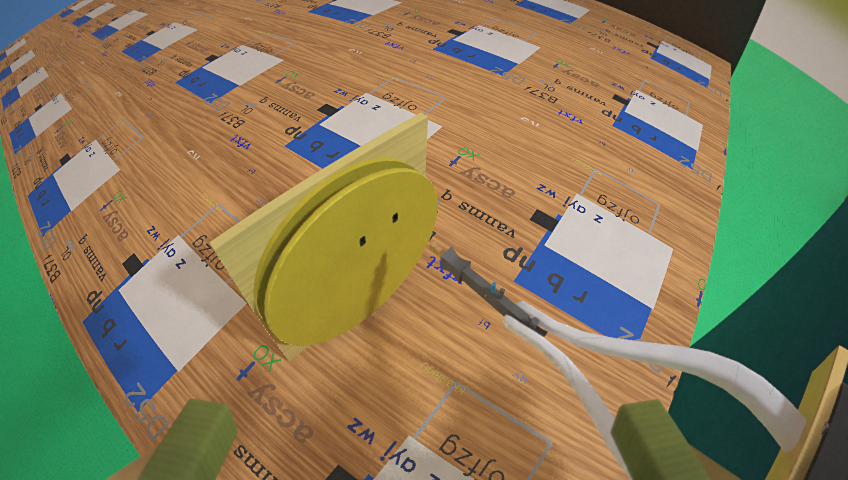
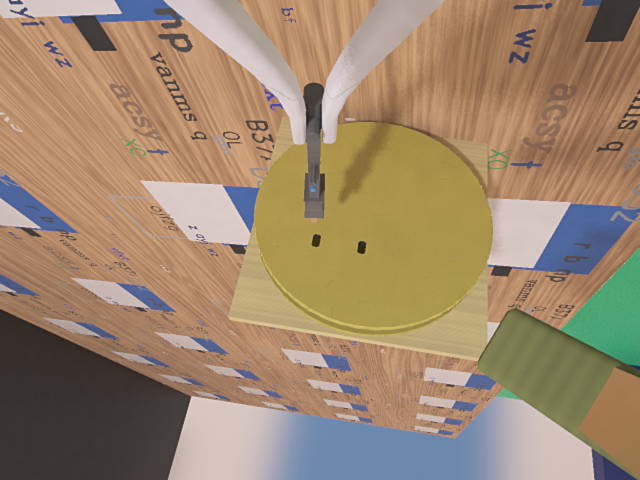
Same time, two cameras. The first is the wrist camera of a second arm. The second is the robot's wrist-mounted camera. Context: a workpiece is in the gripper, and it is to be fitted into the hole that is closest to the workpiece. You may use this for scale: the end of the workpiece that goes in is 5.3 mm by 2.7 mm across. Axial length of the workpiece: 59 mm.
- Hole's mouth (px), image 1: (395, 218)
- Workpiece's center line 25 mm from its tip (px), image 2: (314, 175)
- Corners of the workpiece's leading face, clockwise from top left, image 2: (311, 210), (318, 210), (318, 223), (310, 222)
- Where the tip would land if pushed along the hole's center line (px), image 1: (395, 215)

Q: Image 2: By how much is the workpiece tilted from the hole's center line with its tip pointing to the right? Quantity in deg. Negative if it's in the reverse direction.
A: 0

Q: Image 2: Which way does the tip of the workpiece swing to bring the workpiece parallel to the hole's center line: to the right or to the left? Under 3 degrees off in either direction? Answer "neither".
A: neither
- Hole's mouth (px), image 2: (316, 240)
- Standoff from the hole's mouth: 23 mm
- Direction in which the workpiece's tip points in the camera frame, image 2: [-0.01, 0.47, 0.88]
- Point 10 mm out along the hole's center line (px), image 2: (316, 228)
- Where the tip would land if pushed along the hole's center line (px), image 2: (315, 244)
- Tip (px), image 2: (314, 216)
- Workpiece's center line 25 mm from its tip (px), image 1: (476, 282)
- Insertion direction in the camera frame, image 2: [0.00, 0.46, 0.89]
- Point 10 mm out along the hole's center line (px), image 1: (410, 230)
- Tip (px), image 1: (431, 245)

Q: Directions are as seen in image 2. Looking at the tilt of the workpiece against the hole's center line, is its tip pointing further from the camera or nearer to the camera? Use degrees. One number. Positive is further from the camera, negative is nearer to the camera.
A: -1

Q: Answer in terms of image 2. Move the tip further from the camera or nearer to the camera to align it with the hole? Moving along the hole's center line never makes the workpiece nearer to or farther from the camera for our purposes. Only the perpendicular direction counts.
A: Further
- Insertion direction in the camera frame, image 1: [-0.71, -0.58, 0.40]
